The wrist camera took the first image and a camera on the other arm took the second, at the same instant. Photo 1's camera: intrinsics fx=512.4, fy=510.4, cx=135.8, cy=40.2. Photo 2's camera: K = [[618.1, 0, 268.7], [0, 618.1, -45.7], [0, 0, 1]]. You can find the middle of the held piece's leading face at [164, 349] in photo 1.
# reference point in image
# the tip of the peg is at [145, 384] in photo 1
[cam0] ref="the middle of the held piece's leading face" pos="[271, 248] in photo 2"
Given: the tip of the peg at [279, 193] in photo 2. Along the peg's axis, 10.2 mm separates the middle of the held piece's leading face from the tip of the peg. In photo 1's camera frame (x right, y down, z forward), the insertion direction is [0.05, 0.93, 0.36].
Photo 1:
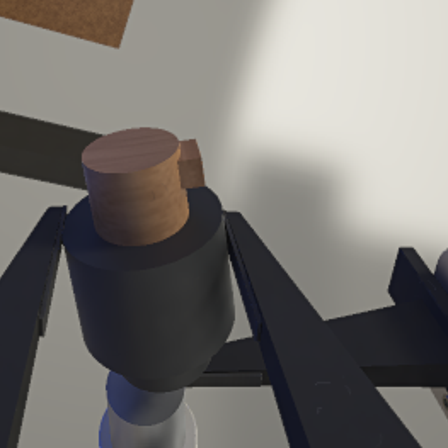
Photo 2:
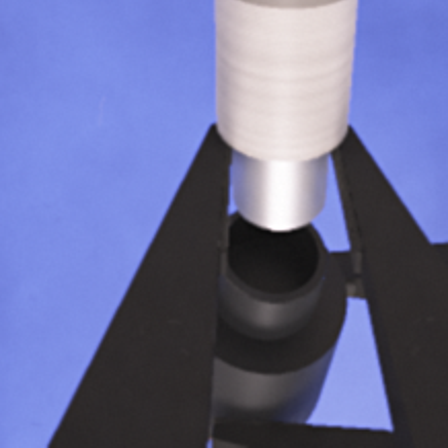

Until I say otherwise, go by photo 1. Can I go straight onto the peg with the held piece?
Not yet. Tilt the held piece's back end 6 deg to the right and 8 deg nearer to the camera, pivoting on its leading end. Move the held piece 5.3 mm to the left and 1.7 mm nearer to the camera. Then guide it straight on.
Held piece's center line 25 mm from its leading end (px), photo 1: [150, 266]
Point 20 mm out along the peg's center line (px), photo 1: [141, 328]
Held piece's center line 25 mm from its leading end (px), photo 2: [254, 321]
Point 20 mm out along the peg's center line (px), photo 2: [277, 262]
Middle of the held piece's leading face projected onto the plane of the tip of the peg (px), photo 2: [272, 211]
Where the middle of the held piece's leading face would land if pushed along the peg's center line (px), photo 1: [165, 376]
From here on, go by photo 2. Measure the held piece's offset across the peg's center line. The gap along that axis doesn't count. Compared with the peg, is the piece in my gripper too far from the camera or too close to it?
It's too close to the camera.
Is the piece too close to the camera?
Yes.
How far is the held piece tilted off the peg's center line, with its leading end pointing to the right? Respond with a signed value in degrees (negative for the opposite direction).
8
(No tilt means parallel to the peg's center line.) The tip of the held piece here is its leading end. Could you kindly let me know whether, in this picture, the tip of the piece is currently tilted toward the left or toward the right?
The tip is tilted toward the right.
